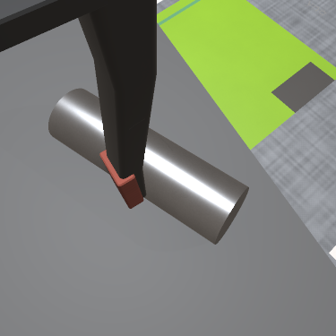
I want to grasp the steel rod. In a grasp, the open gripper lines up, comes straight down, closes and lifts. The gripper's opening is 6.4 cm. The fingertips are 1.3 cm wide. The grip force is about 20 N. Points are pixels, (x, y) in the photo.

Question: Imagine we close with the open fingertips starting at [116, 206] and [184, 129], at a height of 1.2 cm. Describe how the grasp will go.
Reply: It's held firmly, and lifts cleanly.
